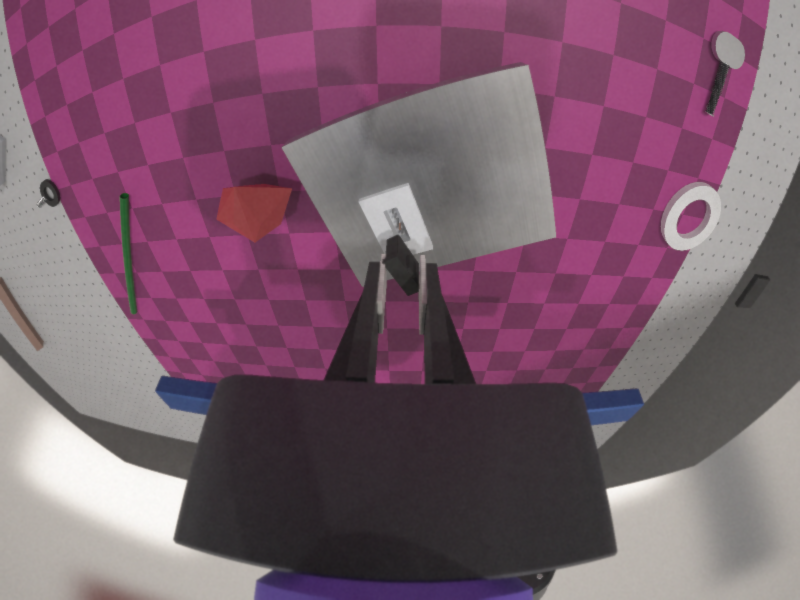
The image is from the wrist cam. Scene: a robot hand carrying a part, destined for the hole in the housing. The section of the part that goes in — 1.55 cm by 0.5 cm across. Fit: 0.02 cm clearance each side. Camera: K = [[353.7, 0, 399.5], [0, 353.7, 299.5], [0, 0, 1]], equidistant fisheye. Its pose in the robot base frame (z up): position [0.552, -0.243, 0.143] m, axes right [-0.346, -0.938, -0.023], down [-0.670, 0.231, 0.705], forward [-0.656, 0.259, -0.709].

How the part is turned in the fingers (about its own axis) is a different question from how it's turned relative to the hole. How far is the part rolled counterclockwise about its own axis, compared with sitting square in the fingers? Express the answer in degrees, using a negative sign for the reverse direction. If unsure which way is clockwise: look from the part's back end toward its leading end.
31
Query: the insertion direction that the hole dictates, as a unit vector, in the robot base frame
[0.00, 0.00, -1.00]
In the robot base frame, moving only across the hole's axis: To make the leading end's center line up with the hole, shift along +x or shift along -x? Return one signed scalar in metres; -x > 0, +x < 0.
-0.0047
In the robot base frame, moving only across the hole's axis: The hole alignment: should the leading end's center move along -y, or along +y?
+y
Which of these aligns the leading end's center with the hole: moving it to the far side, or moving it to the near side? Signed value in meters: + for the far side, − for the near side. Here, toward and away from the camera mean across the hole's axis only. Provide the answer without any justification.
-0.0040
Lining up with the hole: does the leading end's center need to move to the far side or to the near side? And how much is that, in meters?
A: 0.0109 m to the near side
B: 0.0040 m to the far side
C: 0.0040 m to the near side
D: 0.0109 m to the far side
C
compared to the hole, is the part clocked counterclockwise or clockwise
counterclockwise
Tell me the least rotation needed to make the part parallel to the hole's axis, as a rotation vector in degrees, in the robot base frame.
[0, 0, 0]
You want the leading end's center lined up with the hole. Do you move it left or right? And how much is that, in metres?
0.0025 m left
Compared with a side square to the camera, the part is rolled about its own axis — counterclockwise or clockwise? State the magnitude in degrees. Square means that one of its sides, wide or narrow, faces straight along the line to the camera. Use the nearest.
31° counterclockwise
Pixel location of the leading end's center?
(403, 251)
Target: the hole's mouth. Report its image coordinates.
(397, 226)
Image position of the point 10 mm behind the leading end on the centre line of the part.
(402, 269)
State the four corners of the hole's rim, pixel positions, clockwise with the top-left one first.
(382, 211), (396, 207), (411, 240), (398, 244)
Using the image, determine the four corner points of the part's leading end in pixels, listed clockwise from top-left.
(386, 239), (398, 233), (419, 263), (407, 268)
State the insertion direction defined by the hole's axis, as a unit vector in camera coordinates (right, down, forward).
[0.02, -0.71, 0.71]
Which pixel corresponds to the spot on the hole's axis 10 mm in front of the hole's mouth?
(396, 241)
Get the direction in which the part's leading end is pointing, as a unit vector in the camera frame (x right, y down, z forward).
[0.02, -0.71, 0.71]
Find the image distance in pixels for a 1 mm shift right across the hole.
2.6
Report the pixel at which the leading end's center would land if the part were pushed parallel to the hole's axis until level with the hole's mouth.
(403, 235)
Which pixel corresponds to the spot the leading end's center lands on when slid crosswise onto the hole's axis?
(396, 242)
